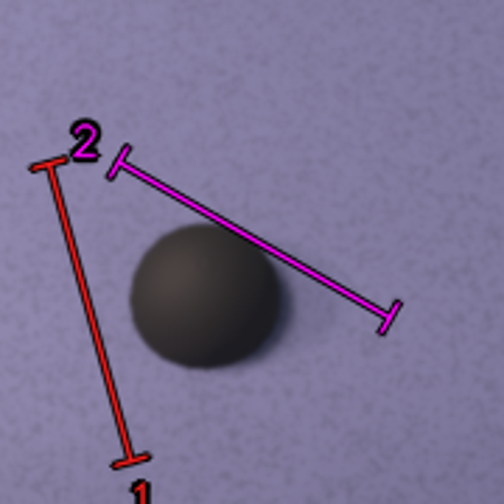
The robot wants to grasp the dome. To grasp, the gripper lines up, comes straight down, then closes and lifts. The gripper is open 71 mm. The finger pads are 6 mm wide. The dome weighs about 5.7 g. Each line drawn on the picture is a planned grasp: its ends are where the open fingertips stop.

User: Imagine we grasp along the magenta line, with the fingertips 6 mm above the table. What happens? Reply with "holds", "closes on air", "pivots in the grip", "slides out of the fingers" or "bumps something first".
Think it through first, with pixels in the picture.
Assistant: Open fingertips: (118, 162) and (389, 317)
Way in: clear.
The fingers overlap it by 5 mm from their tips.
They meet a corner or a slope.
That's too steep for friction to hold.
Answer: slides out of the fingers
